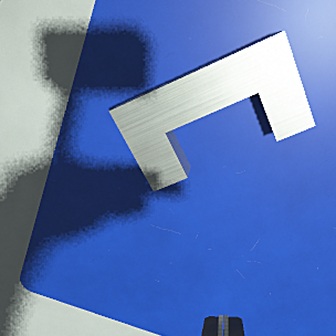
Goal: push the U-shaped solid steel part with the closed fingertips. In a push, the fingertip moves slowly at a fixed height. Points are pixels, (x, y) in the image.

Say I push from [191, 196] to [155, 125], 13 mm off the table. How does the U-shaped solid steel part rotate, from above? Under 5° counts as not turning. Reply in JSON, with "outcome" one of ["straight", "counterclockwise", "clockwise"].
{"outcome": "clockwise"}
